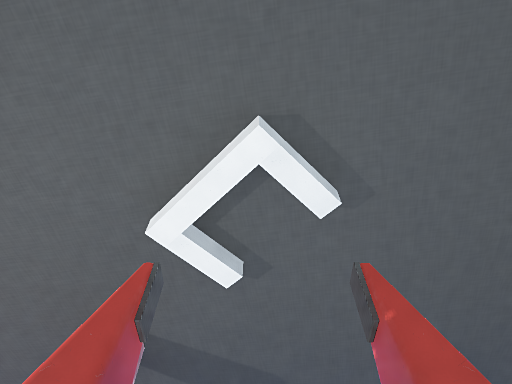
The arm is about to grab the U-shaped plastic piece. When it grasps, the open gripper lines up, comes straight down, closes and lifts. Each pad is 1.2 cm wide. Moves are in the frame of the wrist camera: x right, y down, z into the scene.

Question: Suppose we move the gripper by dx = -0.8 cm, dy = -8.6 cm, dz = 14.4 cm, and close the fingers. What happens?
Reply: It slips out as the fingers close.

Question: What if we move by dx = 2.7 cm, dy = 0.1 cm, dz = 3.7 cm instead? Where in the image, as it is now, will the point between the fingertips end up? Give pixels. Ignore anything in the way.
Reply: [308, 257]

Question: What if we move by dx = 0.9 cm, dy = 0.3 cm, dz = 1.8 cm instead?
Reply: [275, 270]
